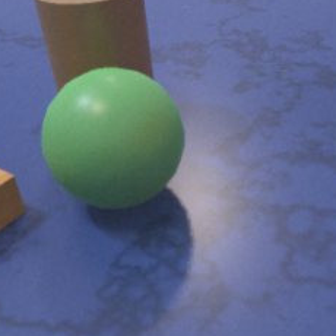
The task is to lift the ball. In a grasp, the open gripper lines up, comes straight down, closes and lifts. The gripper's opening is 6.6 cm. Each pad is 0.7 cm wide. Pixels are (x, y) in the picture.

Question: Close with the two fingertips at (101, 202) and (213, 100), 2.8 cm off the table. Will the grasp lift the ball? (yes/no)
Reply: no
